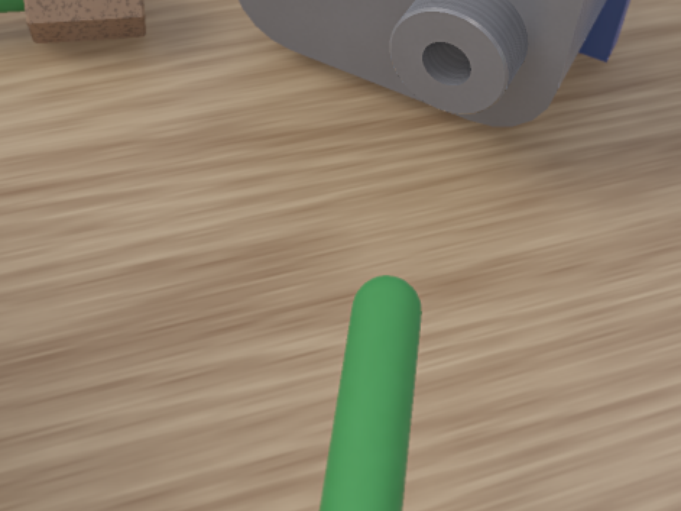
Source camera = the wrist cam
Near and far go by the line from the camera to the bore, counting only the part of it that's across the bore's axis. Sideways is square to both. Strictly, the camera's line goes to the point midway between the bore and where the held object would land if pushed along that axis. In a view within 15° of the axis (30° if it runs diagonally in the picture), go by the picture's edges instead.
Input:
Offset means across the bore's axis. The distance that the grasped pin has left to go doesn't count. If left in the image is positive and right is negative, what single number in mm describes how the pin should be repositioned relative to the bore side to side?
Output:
+9.0 mm
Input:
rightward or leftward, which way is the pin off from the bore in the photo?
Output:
rightward
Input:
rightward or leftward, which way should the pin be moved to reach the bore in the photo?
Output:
leftward
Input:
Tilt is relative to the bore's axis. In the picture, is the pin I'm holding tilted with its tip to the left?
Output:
Yes
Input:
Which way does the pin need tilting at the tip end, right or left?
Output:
Right
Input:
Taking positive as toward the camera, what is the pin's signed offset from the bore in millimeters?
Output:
+9.3 mm
